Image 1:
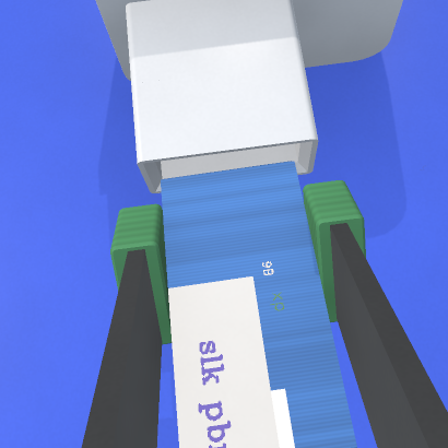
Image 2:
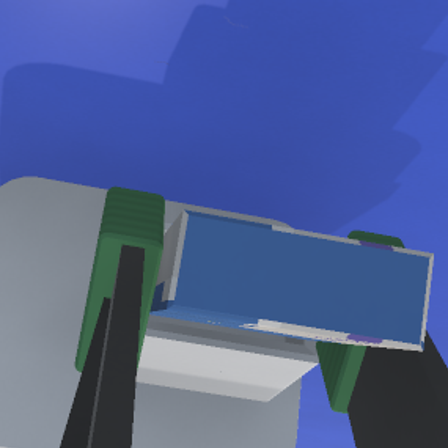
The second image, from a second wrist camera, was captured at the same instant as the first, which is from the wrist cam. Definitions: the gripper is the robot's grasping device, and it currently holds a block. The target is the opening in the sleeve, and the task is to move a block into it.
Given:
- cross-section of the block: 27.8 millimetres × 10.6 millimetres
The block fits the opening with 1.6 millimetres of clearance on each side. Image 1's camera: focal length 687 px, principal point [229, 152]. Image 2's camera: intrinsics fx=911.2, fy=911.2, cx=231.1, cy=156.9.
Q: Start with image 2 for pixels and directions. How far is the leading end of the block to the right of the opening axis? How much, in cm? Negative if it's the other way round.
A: +0.03

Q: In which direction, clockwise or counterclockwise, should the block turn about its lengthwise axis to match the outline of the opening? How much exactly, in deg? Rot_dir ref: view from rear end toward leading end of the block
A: 0.0°

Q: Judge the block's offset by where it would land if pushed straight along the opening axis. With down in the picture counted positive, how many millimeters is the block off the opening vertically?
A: 2.2 mm

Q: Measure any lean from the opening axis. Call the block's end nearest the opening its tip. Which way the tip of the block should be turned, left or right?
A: It should be turned to the left.

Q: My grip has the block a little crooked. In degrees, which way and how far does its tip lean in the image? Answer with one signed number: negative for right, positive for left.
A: -2.4°

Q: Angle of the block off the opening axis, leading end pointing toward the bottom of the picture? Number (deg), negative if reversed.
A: -14.3

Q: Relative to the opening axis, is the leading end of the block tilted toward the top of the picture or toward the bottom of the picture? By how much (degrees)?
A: 14.3° up

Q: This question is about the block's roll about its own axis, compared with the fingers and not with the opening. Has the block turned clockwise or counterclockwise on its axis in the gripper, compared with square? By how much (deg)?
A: 0.1° counterclockwise
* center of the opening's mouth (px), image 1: [229, 167]
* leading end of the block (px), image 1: [229, 182]
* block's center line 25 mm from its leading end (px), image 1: [244, 290]
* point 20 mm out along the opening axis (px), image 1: [241, 257]
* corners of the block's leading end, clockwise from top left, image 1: [163, 178], [291, 160], [291, 186], [169, 203]
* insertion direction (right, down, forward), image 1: [-0.12, -0.92, 0.38]
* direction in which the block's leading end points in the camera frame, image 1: [-0.12, -0.79, 0.60]
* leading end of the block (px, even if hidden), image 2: [229, 294]
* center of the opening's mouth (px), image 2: [222, 288]
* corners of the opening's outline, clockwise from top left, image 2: [139, 235], [313, 266], [307, 342], [126, 313]
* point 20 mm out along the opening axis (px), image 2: [246, 252]
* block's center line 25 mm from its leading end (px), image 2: [254, 290]
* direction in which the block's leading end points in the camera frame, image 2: [-0.14, 0.17, 0.97]
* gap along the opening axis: 0.41 cm
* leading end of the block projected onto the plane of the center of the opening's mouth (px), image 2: [224, 301]
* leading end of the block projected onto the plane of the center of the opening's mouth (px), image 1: [226, 164]

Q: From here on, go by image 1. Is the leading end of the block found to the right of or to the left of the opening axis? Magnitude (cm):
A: 0.05 cm left
